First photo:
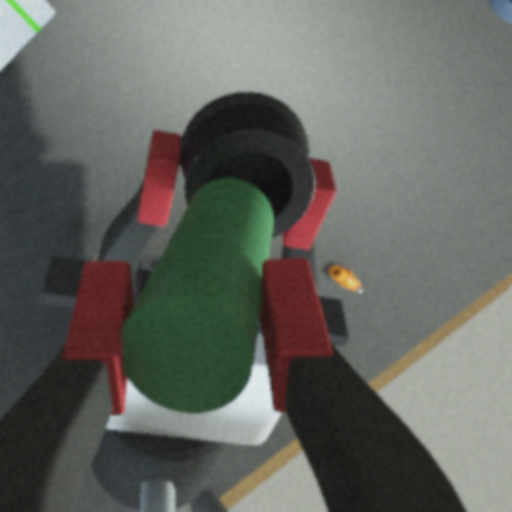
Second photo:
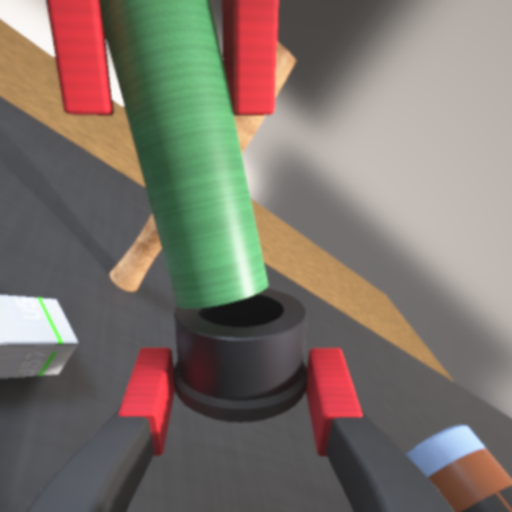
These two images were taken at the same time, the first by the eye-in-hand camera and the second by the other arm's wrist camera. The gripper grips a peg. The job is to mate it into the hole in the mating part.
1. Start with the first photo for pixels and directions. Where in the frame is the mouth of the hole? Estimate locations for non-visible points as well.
(249, 190)
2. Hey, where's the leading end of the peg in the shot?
(229, 219)
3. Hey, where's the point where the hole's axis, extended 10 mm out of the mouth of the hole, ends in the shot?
(253, 210)
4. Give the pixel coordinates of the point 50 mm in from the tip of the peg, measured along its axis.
(198, 315)
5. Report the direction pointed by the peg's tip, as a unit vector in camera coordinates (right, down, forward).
[0.16, -0.38, 0.91]
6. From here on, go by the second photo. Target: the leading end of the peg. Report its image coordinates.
(222, 294)
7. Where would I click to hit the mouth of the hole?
(240, 308)
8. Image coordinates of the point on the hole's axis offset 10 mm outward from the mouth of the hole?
(240, 272)
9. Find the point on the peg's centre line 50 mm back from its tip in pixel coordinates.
(170, 70)
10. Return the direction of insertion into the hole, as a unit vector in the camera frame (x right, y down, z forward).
[0.00, 0.90, 0.44]
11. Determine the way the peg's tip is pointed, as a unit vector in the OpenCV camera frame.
[0.21, 0.94, 0.27]
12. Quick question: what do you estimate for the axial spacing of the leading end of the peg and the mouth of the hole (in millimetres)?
6.5 mm
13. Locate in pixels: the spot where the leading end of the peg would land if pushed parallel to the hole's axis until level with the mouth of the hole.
(222, 317)
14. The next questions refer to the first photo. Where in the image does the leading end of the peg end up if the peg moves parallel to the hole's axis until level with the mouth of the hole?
(228, 206)
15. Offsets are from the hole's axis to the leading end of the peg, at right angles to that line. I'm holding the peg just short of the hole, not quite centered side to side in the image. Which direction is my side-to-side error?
Leftward.
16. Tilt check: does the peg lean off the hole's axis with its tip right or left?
right
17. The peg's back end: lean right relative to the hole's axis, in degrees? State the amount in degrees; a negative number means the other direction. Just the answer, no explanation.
-8
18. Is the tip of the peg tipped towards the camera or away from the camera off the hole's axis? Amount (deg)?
away, 14 deg
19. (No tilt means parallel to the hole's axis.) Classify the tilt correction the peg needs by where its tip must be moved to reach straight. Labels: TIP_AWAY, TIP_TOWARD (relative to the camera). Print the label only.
TIP_TOWARD
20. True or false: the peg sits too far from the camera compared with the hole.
True
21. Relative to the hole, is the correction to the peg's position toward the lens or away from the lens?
Toward the lens
